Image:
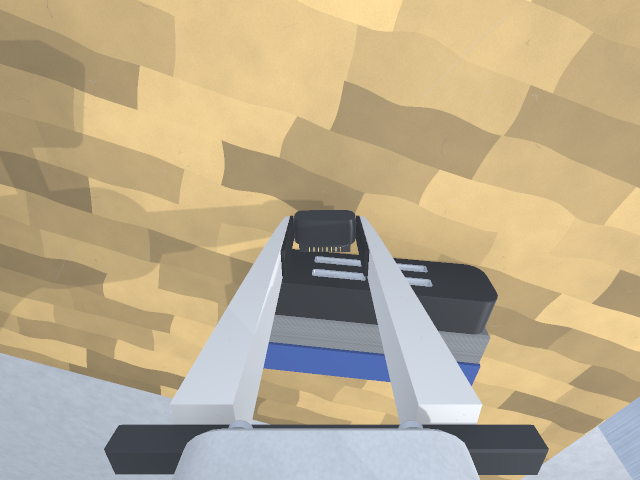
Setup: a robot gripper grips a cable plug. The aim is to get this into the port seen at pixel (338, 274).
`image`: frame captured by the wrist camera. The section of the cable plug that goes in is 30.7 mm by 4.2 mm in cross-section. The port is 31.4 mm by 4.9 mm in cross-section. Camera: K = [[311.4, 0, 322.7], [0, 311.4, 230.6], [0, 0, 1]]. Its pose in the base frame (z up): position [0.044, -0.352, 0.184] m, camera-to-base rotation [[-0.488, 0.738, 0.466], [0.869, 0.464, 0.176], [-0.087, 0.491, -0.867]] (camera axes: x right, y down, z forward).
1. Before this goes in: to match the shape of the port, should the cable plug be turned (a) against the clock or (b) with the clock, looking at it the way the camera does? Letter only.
b
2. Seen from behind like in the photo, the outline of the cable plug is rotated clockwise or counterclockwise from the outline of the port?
counterclockwise
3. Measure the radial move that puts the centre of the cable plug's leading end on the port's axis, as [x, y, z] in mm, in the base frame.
[-4.4, 8.7, 1.4]
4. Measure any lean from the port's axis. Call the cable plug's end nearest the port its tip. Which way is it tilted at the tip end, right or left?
right
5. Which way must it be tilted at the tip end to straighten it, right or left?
left
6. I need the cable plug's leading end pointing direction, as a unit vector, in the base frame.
[0.86, 0.48, -0.16]
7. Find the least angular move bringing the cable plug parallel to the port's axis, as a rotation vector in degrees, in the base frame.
[4, -8, -2]
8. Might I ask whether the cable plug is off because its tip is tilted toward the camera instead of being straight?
No
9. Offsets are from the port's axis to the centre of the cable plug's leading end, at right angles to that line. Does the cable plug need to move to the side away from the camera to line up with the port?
No
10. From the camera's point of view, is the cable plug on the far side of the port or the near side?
The far side
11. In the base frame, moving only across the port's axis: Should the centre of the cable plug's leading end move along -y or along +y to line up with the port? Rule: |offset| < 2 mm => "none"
+y
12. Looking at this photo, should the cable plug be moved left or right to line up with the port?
It should be moved right.
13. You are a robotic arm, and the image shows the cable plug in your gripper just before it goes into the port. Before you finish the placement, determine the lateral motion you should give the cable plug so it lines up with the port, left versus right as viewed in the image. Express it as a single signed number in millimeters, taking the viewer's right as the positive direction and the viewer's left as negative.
+9.7 mm
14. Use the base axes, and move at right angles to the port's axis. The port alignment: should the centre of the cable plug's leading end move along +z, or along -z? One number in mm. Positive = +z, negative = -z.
+1.4
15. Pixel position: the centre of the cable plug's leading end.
[324, 249]
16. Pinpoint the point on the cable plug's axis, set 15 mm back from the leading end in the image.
[324, 230]
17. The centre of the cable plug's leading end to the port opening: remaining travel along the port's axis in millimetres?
16.7 mm
